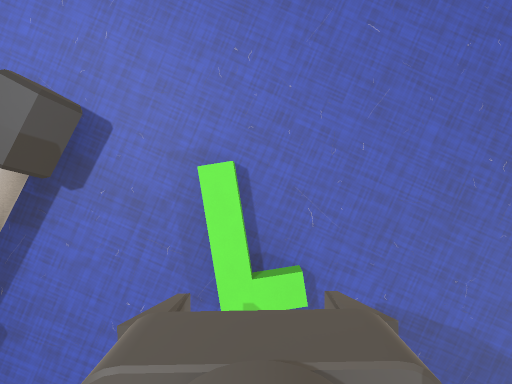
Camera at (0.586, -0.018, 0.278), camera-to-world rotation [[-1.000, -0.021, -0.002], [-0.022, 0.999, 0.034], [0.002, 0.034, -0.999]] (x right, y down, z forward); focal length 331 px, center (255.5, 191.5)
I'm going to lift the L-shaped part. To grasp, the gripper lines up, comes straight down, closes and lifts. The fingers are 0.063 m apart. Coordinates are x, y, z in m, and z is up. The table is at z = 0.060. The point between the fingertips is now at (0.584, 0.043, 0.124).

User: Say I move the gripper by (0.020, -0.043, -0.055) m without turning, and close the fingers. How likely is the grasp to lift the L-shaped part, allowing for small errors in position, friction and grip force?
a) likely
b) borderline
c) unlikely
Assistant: a

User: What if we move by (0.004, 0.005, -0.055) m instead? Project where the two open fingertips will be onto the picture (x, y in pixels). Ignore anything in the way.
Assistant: (201, 284) and (300, 282)

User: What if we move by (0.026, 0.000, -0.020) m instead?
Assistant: (150, 295) and (268, 293)

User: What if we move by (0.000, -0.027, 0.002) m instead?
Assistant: (190, 255) and (326, 253)

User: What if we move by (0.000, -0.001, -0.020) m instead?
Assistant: (198, 295) and (316, 293)
